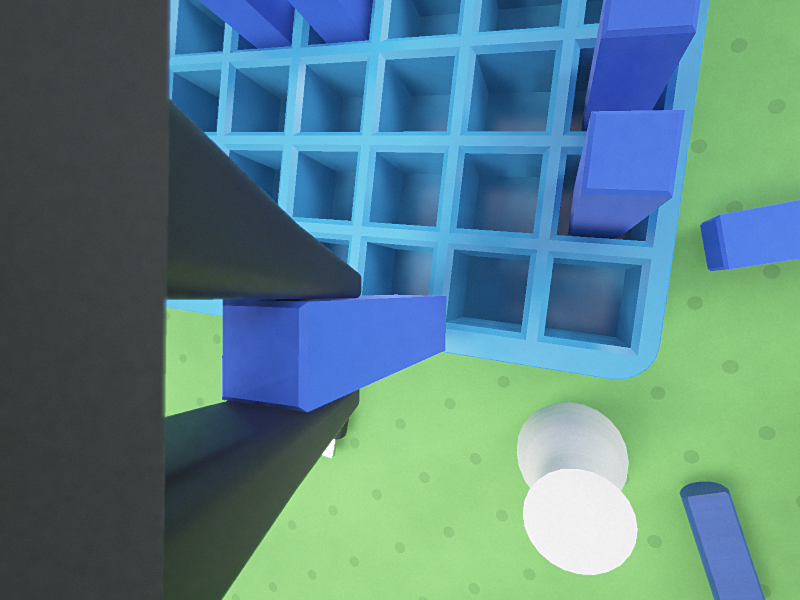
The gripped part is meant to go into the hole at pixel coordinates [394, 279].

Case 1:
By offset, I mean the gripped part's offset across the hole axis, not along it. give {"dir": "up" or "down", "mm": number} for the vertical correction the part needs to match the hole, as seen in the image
{"dir": "up", "mm": 13.8}

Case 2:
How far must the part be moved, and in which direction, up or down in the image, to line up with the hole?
13.8 mm up

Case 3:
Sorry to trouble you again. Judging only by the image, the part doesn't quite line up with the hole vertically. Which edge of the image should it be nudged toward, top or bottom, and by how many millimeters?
Top, 13.8 mm

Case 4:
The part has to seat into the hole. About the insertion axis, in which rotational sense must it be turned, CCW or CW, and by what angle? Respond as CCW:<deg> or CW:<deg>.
CW:6

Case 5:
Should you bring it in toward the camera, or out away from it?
Out away from it

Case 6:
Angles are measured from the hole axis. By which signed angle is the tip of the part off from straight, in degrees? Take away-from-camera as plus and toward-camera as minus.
-3°

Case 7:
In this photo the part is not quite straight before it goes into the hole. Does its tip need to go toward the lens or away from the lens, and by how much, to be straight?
Away from the lens, 3°

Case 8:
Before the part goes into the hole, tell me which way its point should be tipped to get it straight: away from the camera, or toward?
Away
